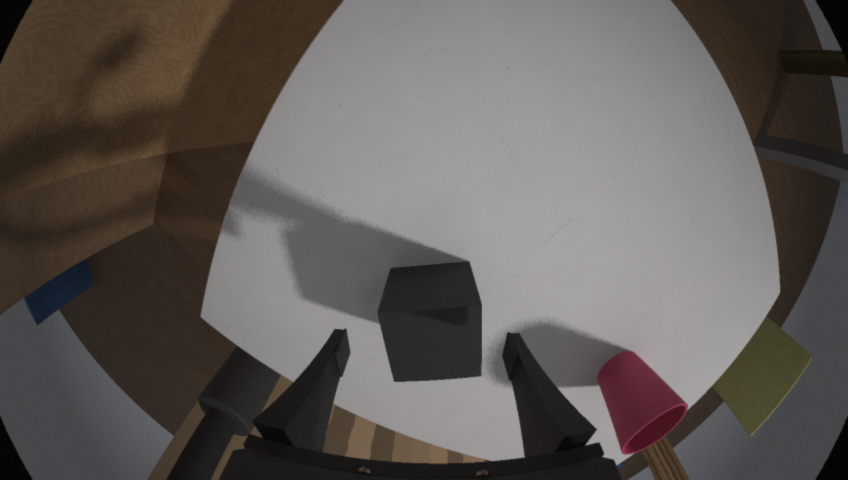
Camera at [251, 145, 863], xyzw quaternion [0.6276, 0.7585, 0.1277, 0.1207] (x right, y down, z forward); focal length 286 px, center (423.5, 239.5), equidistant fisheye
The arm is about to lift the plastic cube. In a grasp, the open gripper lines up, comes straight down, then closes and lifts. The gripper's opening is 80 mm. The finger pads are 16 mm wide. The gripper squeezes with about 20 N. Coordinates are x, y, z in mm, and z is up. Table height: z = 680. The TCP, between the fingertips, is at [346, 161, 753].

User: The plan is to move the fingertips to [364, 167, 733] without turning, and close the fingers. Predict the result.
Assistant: It's held firmly, and lifts cleanly.

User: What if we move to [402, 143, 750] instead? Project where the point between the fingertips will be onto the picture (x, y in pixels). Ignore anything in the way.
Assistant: [381, 400]

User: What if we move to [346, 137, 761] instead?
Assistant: [375, 347]

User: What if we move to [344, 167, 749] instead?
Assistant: [437, 338]

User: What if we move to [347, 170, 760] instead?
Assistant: [442, 358]
